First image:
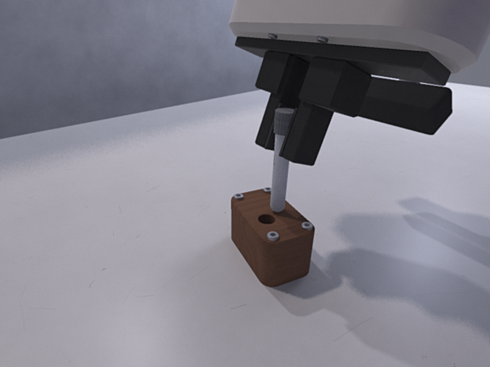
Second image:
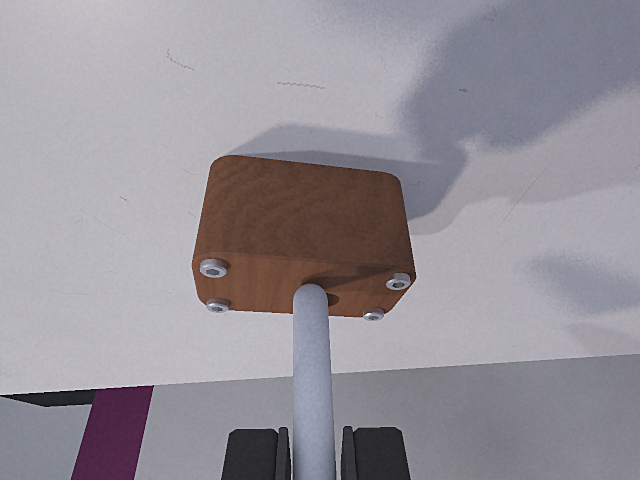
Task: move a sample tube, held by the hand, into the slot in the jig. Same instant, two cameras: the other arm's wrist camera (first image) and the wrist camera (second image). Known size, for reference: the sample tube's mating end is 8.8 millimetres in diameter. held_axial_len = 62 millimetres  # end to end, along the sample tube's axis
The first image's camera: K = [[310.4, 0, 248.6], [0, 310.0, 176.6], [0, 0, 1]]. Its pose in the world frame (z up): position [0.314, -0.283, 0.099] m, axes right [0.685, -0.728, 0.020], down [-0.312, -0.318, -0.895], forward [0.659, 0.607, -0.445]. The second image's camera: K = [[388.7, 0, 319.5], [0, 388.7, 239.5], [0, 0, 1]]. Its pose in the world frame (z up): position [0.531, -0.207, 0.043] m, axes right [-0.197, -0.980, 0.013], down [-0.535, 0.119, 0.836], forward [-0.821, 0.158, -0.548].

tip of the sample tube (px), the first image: x=276, y=210
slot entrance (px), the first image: x=266, y=218
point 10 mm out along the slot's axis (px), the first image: x=267, y=204
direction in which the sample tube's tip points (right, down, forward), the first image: [-0.03, 0.89, 0.46]
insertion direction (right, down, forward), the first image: [-0.02, 0.90, 0.45]
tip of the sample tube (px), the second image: x=310, y=285
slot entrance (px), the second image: x=321, y=301
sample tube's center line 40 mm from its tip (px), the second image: x=314, y=462
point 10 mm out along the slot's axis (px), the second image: x=322, y=335
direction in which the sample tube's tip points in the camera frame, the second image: [-0.03, -0.84, 0.55]
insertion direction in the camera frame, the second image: [-0.01, -0.84, 0.55]
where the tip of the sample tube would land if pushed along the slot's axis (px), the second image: x=310, y=284
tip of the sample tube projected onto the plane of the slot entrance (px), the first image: x=276, y=211
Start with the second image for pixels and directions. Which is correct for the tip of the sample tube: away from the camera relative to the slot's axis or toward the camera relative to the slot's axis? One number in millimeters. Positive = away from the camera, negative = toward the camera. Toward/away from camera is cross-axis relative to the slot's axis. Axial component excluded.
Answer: -10.2
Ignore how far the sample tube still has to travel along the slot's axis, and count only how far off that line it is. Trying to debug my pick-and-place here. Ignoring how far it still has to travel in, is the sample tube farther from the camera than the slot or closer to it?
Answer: Closer
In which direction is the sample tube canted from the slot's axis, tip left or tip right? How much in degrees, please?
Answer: left, 1°
